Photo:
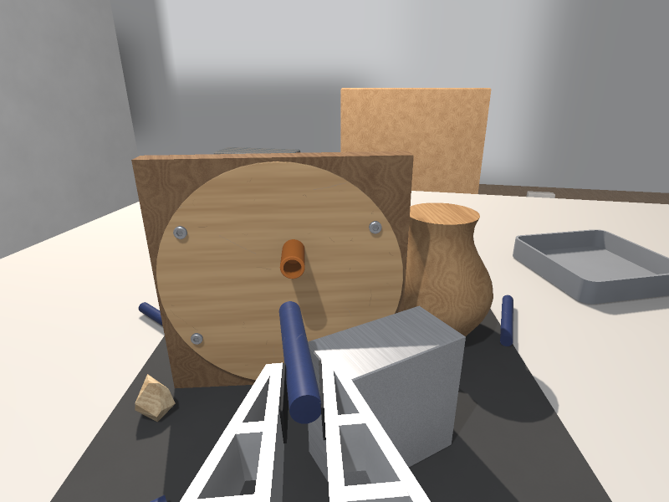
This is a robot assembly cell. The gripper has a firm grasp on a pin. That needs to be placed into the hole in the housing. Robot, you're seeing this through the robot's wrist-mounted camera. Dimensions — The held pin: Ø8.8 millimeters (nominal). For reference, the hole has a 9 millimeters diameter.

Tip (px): (289, 311)
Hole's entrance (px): (292, 268)
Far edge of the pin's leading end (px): (289, 321)
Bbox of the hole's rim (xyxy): [283, 259, 301, 276]
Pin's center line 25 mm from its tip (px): (294, 339)
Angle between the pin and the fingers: 11°
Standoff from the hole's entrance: 40.9 mm
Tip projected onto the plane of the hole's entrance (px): (292, 269)

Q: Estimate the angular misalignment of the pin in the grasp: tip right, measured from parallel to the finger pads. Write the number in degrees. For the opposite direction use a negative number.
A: -6

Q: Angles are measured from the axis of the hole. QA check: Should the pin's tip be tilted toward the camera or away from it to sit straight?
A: The tip should be tilted 8° toward the camera.

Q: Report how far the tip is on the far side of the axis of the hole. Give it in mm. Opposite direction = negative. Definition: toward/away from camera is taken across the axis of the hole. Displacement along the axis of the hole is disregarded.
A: 0.6

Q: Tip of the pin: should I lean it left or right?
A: Right.
